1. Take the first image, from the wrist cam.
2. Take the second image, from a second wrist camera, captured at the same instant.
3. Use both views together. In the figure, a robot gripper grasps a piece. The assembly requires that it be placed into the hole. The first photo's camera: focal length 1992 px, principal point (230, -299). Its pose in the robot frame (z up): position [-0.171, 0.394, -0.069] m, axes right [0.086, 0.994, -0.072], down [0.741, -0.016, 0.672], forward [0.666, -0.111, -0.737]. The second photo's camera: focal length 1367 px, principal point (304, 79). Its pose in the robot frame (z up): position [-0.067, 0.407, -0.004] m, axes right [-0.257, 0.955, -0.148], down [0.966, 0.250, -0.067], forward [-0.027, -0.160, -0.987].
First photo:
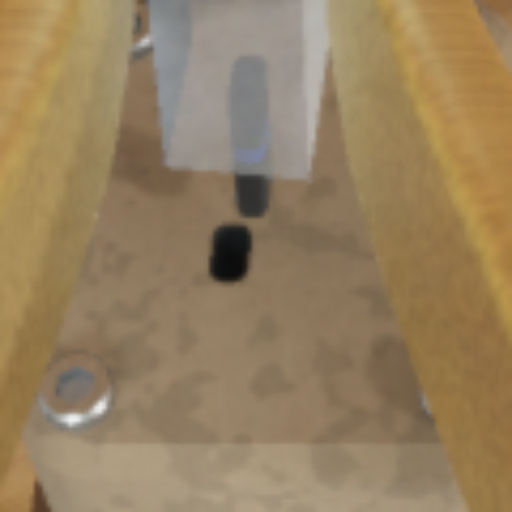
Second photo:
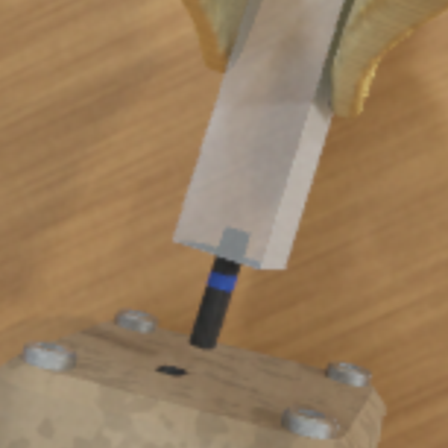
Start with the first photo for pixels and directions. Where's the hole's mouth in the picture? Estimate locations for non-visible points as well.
(230, 252)

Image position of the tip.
(254, 194)

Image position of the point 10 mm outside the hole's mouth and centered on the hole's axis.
(213, 177)

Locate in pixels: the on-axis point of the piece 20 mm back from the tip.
(243, 21)

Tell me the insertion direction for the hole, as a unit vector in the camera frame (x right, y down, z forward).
[0.13, 0.74, 0.66]

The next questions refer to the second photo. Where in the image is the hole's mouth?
(171, 370)

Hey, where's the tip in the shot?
(201, 346)

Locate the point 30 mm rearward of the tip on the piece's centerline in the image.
(280, 93)

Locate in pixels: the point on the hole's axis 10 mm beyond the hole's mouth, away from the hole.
(191, 282)

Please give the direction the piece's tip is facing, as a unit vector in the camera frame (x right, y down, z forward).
[-0.30, 0.95, -0.07]

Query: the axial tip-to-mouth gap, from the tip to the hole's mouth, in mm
2.9 mm

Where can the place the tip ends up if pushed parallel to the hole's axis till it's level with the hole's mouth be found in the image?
(196, 370)

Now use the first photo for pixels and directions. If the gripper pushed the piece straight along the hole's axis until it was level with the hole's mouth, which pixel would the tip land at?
(258, 215)

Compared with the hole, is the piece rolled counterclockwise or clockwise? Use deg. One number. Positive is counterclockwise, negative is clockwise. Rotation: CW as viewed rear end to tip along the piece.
-4

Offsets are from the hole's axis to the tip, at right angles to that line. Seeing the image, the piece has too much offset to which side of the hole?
The right

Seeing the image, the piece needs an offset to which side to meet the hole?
The left

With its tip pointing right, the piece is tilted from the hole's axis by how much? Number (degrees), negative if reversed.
-5

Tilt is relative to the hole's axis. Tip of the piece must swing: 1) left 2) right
2

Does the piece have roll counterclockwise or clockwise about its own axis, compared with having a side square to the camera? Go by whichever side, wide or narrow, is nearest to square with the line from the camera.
Clockwise

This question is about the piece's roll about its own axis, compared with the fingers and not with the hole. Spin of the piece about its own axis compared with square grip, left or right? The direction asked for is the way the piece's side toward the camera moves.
Left

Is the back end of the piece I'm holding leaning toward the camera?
No.

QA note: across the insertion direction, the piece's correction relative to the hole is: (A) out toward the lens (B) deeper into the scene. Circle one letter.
A

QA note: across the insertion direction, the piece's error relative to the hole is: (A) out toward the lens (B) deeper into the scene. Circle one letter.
B

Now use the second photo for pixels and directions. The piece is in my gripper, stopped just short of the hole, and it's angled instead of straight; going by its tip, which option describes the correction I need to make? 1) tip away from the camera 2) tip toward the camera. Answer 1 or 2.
1
